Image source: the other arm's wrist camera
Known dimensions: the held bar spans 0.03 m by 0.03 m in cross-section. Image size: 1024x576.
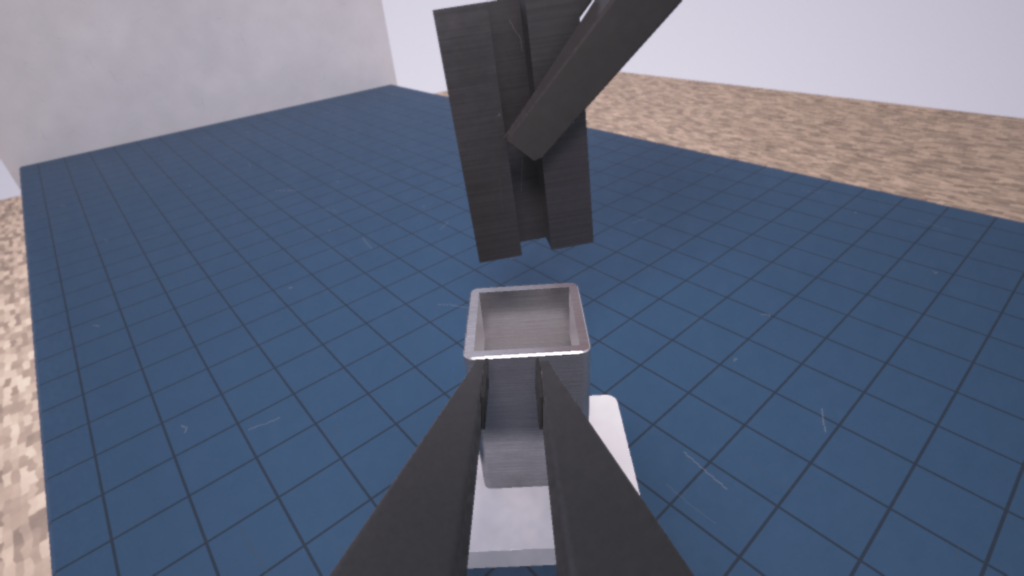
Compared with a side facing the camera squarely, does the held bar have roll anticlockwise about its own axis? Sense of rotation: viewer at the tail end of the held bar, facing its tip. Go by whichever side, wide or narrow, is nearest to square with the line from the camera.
Yes

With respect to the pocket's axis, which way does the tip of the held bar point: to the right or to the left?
Right

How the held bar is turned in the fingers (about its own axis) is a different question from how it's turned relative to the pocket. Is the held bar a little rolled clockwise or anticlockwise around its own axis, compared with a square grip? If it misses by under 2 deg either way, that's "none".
Clockwise
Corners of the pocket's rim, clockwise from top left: [479, 292], [569, 287], [579, 345], [473, 351]

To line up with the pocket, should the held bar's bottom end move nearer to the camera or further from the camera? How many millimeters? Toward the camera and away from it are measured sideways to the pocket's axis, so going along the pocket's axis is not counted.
0.1 mm further
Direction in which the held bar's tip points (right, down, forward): [0.13, 0.86, 0.49]
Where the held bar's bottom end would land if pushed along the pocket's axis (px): [533, 316]
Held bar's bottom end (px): [527, 230]

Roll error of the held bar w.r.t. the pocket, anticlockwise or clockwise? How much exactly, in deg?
7 deg anticlockwise

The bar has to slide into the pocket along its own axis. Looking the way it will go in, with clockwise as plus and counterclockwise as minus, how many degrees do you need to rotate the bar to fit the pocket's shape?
+7°
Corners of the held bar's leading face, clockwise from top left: [472, 220], [567, 204], [593, 242], [479, 262]

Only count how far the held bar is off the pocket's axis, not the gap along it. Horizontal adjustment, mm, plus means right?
-2.5 mm

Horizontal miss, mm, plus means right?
2.5 mm
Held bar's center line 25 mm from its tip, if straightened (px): [522, 143]

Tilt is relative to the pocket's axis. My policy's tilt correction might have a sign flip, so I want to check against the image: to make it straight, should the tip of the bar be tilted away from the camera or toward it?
The tip should be tilted away from the camera.
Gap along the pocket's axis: 30.2 mm
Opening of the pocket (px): [525, 316]
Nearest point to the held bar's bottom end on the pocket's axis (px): [519, 231]
